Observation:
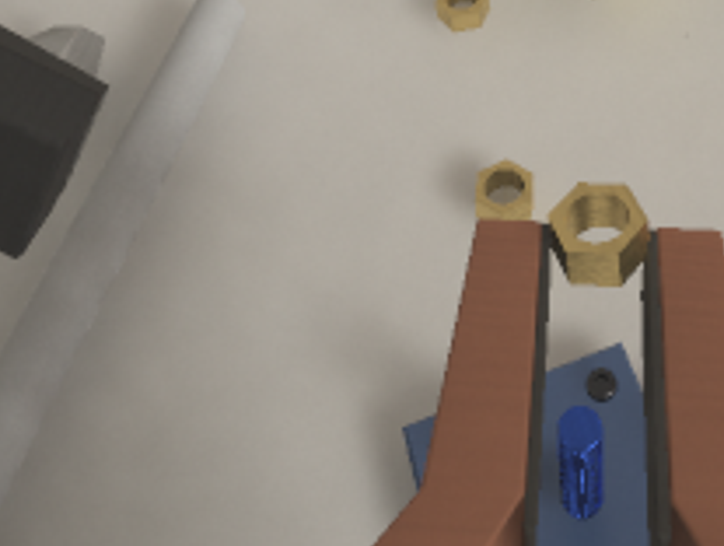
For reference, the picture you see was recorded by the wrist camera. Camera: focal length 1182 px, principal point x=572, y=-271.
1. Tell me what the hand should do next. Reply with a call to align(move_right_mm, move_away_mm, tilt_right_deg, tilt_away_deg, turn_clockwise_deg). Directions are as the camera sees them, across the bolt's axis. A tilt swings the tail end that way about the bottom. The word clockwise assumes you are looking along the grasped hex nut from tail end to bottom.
align(-3.1, 0.4, 3, -10, 0)
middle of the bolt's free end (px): x=579, y=427
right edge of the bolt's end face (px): x=602, y=426
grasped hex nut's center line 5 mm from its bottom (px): x=597, y=217
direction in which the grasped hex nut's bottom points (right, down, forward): [0.08, 0.91, 0.40]
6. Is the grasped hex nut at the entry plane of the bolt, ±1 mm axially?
no
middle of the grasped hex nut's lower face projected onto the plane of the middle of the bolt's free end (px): x=603, y=429
